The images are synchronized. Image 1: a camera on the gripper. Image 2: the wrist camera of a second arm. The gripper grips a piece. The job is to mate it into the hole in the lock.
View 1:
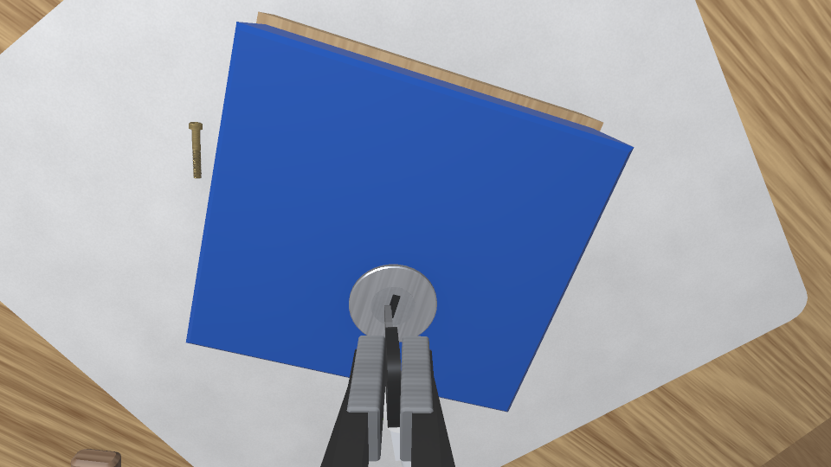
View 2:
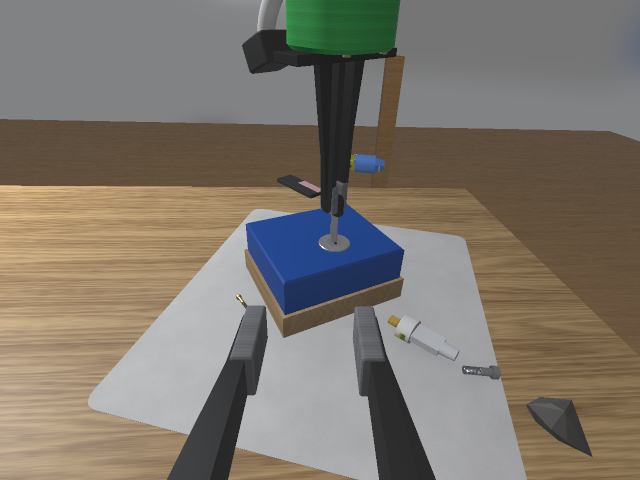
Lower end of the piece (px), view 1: (387, 308)
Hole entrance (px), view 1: (393, 306)
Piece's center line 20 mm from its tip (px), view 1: (389, 341)
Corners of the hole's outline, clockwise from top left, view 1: (393, 294), (400, 296), (393, 318), (385, 316)
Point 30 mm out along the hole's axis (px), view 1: (393, 368)
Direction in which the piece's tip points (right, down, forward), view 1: [-0.08, -0.29, 0.95]
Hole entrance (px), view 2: (334, 241)
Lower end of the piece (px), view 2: (333, 242)
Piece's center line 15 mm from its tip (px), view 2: (333, 226)
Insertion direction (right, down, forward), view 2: [-0.04, 0.86, 0.51]
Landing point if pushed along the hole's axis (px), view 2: (333, 242)
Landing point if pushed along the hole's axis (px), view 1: (387, 308)

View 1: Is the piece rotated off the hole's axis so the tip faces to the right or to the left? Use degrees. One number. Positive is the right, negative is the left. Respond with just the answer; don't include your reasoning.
-2

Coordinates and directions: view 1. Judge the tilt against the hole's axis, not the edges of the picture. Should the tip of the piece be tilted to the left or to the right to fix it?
The tip should be tilted to the right.

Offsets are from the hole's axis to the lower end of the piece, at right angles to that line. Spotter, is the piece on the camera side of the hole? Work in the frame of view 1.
No

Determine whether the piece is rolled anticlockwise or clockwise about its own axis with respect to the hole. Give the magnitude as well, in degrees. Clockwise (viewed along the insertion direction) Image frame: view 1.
16° anticlockwise

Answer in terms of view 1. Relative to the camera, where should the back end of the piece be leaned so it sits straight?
Away from the camera

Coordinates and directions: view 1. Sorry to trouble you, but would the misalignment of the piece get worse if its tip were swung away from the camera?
Yes

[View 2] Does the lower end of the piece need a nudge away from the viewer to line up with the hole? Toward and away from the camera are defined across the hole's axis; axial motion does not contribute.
Yes

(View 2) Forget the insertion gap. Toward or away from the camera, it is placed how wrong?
Too much toward the camera
